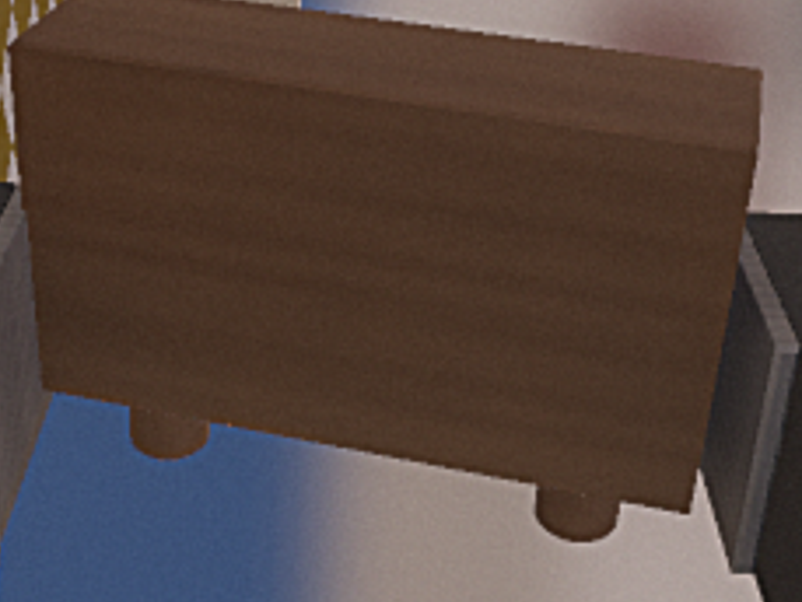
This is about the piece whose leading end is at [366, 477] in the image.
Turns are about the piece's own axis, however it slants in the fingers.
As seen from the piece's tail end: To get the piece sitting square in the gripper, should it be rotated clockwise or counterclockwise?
Counterclockwise
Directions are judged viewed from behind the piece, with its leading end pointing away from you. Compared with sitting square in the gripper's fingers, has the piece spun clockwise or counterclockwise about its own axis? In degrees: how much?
14° clockwise
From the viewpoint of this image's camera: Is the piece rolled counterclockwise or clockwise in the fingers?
Clockwise
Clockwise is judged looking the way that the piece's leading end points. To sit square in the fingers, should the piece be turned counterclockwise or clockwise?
Counterclockwise
